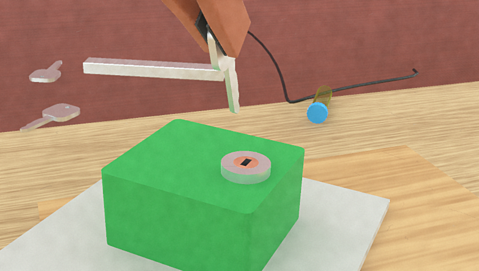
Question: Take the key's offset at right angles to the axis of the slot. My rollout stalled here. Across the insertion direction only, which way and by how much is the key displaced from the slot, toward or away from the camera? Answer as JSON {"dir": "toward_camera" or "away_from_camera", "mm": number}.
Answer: {"dir": "away_from_camera", "mm": 3.0}

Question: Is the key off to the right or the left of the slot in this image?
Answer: The left

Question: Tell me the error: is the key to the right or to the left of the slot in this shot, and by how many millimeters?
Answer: To the left, 6.1 millimeters

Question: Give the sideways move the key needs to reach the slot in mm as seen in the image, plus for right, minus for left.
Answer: +6.1 mm

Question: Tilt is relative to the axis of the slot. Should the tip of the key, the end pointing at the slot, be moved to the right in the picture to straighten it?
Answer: No

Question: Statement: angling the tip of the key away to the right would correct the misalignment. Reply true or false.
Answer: false

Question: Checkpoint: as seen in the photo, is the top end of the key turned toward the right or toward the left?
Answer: left

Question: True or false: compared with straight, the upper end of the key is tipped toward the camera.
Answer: True
